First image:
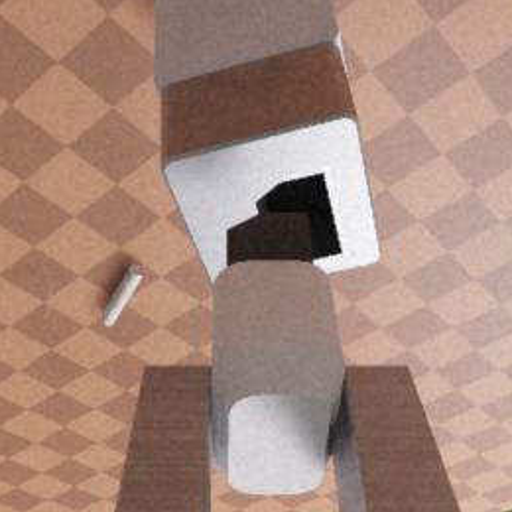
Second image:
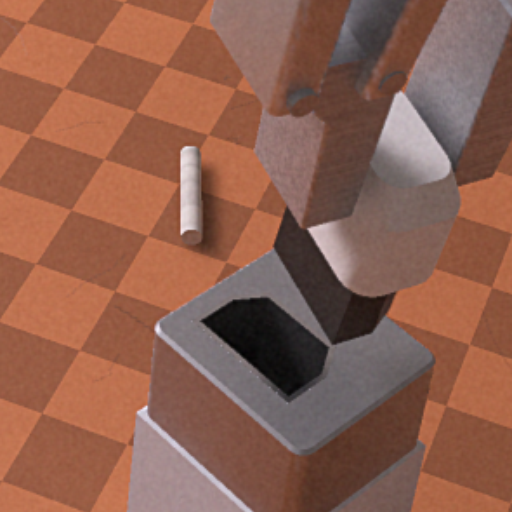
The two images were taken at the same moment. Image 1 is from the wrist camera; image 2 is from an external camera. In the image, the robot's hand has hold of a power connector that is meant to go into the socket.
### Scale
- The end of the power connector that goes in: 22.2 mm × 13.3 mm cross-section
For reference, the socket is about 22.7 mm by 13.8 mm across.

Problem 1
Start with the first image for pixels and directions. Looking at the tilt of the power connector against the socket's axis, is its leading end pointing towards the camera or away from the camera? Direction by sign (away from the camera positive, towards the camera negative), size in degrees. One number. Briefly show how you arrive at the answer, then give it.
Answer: Leading end at (264, 264)
30 mm back along its center line: (273, 393)
If it were straight, that would be at (280, 409)
The difference has a component of 15.9 px towards the camera
At about 3.69 px/mm, that's 15.9 / 3.69 = 4.3 mm
Its rear end leans asin(4.3 / 30) = 8° that way, so its leading end points away from the camera
Answer: +8
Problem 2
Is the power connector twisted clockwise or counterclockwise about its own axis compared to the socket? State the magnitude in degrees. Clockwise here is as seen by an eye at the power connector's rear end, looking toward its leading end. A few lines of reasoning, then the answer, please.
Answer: Across its leading end, its midline runs from (226, 264) to (302, 264)
Matched to the socket, that would run from (227, 272) to (301, 255)
So it's rolled about 16° clockwise
Answer: 16 degrees clockwise
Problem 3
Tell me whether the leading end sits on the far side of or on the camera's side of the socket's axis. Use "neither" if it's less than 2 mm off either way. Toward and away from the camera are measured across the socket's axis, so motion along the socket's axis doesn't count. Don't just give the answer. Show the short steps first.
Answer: The first image: leading end at (264, 264), socket at (298, 223)
The second image: leading end at (334, 286), socket at (271, 340)
Let g be the gap along the axis, d the offset away from the first image's camera, and s the offset to the right in the first image
s ≈ -7.3 mm
In the first image it looks 6.0 mm out along the axis: 0.7 g + 0.71 d + 0.02 s = 6.0
In the second image it looks 9.5 mm across the axis (right is positive): -0.7 d - 0.72 s = 9.5
Solving: g = 14.9 mm, d = -6.1 mm
Answer: camera's side
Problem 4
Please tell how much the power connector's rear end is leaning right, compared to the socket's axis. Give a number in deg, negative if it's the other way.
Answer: -1
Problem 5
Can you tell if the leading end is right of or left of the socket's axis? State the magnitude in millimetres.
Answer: 7.3 mm left
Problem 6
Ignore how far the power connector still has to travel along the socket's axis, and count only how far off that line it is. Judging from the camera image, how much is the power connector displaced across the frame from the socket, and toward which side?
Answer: 7.3 mm toward the left
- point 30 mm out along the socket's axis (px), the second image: (289, 218)
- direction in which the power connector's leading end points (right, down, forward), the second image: [-0.19, 0.70, 0.69]
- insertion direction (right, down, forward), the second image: [-0.09, 0.78, 0.62]
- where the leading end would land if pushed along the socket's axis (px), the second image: (324, 345)
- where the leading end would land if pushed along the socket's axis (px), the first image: (257, 205)
